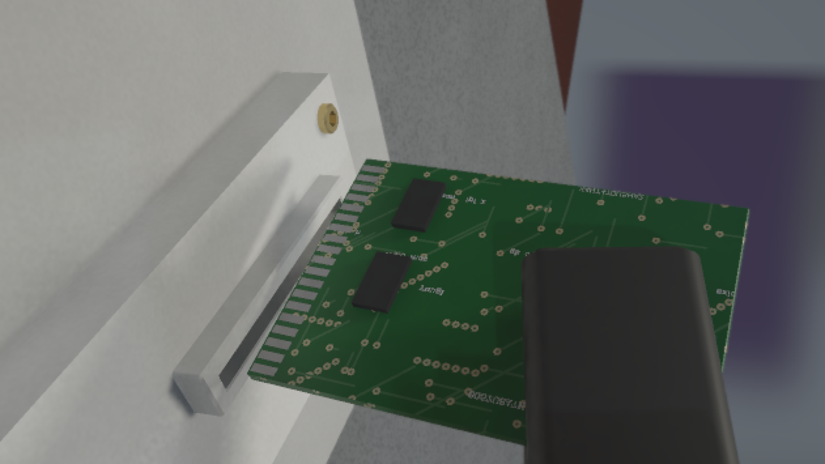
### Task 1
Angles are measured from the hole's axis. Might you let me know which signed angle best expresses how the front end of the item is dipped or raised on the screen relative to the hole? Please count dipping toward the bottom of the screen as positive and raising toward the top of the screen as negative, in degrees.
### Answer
-4°

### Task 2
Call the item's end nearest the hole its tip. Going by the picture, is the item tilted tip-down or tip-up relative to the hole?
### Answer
tip-up

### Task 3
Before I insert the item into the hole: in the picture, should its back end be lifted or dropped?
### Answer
Lifted

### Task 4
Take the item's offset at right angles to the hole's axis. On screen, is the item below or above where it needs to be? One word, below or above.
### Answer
above

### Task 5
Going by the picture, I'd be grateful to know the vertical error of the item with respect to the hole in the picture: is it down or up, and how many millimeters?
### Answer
Up, 3.6 mm

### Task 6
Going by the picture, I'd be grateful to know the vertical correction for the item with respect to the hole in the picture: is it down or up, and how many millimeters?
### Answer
Down, 3.6 mm

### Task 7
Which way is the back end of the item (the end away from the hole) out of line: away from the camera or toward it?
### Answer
Toward it

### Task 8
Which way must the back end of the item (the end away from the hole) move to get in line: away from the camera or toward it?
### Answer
Away from the camera

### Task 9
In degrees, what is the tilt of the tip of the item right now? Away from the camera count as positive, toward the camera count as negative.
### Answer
+4°

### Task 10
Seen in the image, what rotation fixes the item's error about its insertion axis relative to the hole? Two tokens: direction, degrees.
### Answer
clockwise 13

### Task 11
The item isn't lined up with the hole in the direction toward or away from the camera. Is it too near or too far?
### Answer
Too near
